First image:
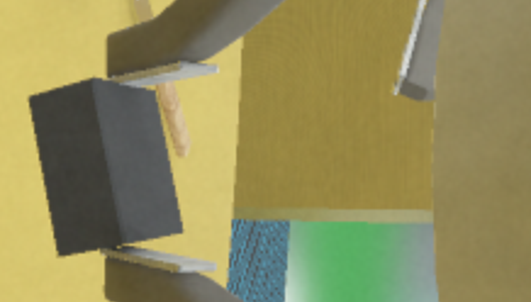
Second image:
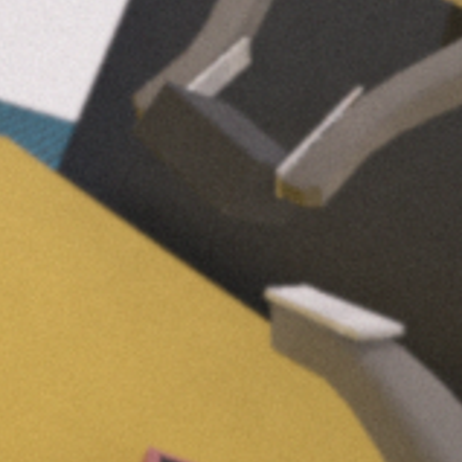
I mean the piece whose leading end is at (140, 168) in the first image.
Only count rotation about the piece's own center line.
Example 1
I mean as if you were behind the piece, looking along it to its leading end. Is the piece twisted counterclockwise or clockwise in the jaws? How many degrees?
12° counterclockwise

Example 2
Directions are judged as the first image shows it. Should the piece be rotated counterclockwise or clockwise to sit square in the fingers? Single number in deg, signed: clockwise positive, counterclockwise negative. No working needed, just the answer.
12
